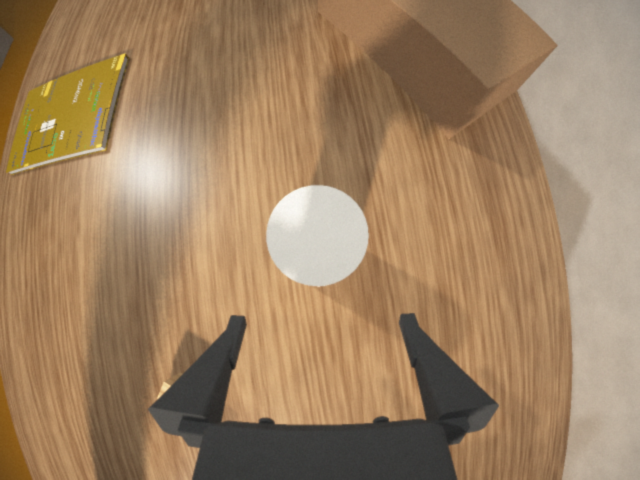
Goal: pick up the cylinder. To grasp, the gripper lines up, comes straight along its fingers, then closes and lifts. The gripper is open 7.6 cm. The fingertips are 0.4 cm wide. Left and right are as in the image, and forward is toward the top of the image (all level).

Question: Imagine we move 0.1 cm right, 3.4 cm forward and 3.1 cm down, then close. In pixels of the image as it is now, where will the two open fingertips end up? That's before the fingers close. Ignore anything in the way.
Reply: [261, 257] and [388, 256]

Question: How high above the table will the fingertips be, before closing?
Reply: 8.1 cm

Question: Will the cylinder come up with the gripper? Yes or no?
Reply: Yes

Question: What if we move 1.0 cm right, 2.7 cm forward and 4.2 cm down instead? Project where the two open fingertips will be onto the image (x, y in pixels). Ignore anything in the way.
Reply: [277, 270] and [398, 268]

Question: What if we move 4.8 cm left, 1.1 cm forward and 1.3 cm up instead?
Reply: [149, 294] and [300, 298]

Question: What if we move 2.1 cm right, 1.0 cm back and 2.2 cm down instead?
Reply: [292, 335] and [425, 330]

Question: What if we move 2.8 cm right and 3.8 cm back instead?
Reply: [303, 395] and [448, 385]

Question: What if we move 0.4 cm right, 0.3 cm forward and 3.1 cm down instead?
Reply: [265, 310] and [393, 308]

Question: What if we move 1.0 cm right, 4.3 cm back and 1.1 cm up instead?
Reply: [264, 410] and [422, 405]

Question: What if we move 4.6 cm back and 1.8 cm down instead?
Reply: [255, 395] and [389, 393]
